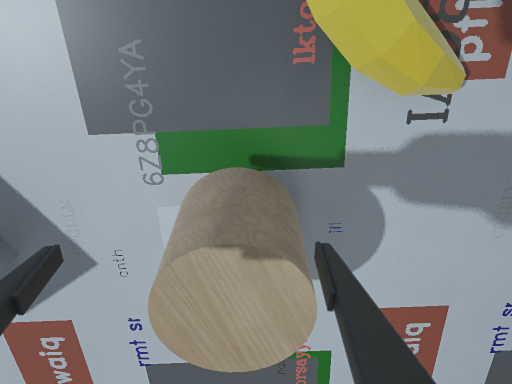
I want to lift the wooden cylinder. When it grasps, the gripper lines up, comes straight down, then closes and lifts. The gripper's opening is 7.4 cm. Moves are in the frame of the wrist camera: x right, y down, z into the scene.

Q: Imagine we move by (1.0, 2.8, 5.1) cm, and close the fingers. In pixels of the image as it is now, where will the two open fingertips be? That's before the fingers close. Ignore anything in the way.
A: (146, 298) and (319, 296)

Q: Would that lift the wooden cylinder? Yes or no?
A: Yes

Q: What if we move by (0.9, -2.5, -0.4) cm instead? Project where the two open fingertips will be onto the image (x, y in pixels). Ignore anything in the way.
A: (86, 165) and (349, 163)

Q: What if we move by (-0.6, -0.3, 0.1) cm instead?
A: (43, 240) and (292, 237)

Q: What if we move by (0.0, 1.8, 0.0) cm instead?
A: (62, 313) and (314, 310)

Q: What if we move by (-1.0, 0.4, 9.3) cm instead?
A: (132, 232) and (269, 230)

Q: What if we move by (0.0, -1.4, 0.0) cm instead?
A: (62, 205) and (314, 202)

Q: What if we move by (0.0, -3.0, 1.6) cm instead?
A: (86, 154) and (307, 152)

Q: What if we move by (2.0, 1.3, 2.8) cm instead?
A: (154, 276) and (355, 274)
